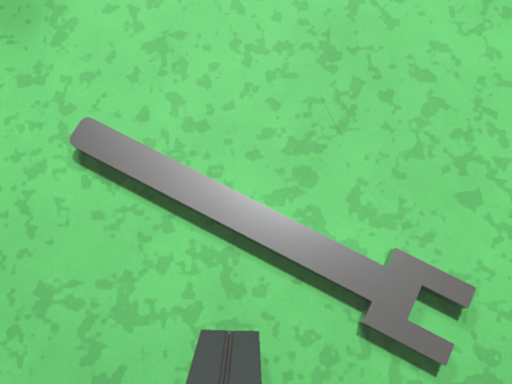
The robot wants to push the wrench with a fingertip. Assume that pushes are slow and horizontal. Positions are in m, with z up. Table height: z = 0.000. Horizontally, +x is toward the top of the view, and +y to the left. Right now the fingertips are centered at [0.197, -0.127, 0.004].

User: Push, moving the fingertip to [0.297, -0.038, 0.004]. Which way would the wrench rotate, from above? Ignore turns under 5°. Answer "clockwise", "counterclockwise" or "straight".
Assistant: straight

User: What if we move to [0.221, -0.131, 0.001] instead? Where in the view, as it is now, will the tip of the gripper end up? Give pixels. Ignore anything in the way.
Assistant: [241, 273]

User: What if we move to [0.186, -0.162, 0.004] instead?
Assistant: [333, 377]

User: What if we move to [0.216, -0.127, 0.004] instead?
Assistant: [230, 287]

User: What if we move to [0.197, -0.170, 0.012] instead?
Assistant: [358, 343]

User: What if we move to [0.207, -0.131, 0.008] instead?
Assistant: [242, 311]
